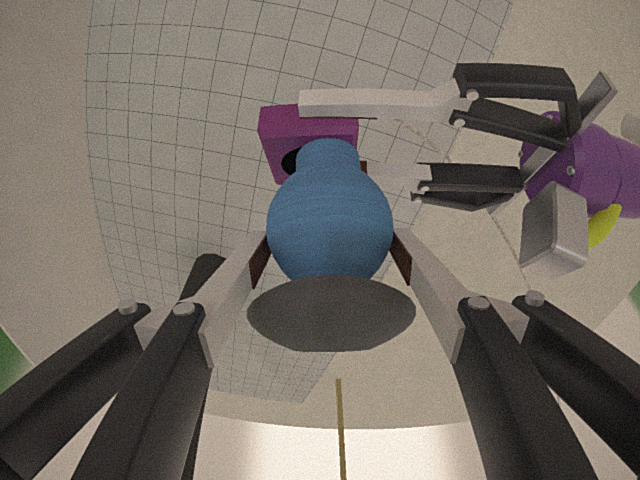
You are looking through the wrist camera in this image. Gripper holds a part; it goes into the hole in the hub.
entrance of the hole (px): (312, 164)
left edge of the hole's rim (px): (281, 165)
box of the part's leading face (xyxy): [298, 138, 357, 172]
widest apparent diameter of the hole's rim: 62 px
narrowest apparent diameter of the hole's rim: 35 px
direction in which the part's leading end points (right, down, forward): [-0.01, -0.94, 0.33]
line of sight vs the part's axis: 54°
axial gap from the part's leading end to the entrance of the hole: 0.5 mm
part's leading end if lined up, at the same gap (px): (312, 165)
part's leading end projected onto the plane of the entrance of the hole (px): (327, 155)
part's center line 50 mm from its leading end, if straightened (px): (330, 274)
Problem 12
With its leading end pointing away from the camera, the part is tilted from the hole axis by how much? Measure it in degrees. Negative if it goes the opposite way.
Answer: 0
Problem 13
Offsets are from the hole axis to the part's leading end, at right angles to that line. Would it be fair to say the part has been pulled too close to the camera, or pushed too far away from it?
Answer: pulled
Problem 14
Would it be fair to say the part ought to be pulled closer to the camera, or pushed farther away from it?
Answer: pushed
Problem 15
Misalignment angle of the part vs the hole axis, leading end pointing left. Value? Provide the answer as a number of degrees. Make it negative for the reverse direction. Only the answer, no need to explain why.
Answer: 0
